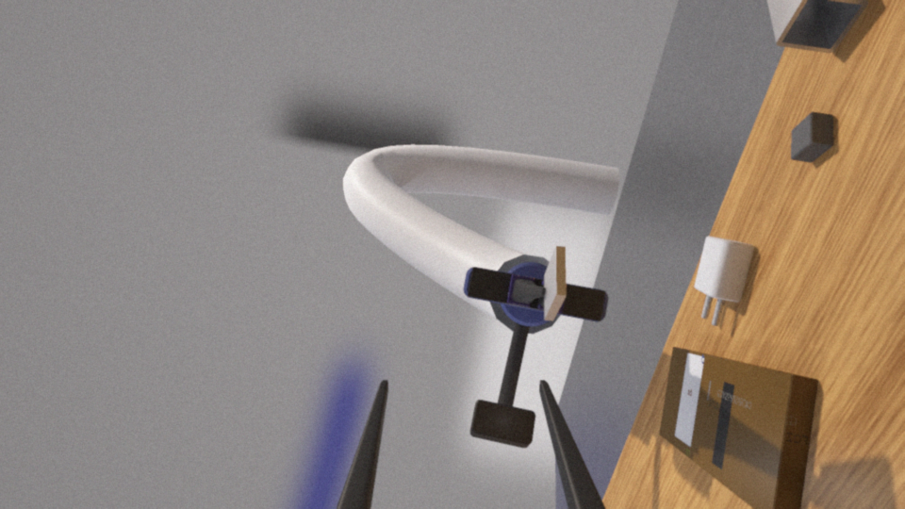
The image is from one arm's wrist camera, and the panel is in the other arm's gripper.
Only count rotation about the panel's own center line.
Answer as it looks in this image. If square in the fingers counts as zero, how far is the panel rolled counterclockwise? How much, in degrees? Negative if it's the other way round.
7.3
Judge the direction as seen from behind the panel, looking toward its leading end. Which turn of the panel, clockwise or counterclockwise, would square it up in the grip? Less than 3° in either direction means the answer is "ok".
Counterclockwise
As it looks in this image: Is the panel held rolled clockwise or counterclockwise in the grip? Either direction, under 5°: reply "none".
Counterclockwise
